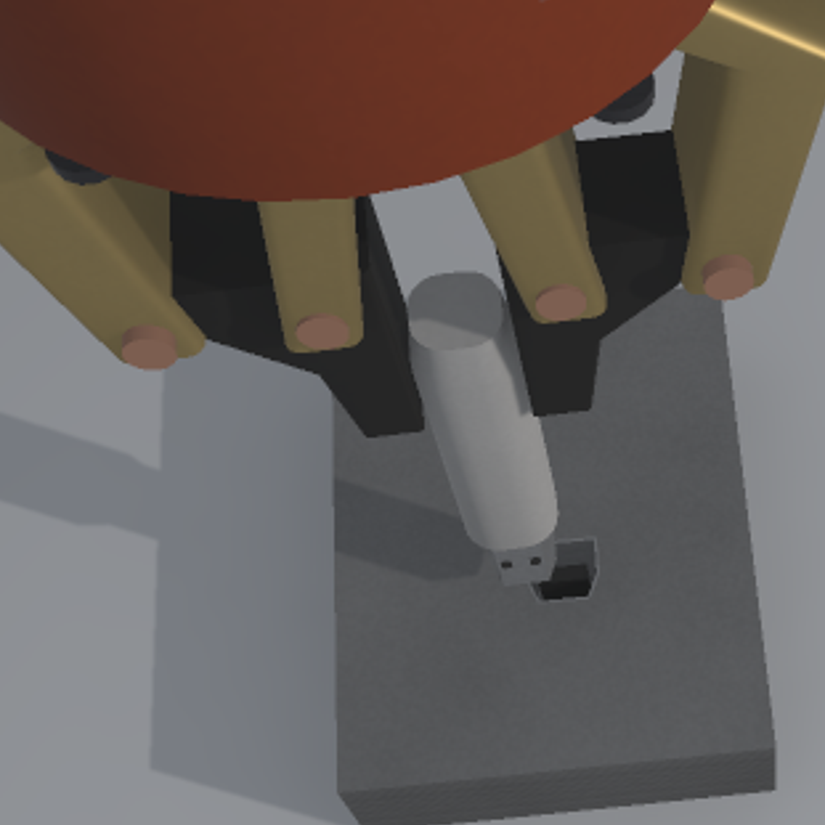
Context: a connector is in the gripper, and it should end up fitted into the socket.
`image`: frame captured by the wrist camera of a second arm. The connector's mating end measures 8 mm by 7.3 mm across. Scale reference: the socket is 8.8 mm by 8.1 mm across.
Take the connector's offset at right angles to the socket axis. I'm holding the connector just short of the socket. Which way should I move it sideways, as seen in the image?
Right.
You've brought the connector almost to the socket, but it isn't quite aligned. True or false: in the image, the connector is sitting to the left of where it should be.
True
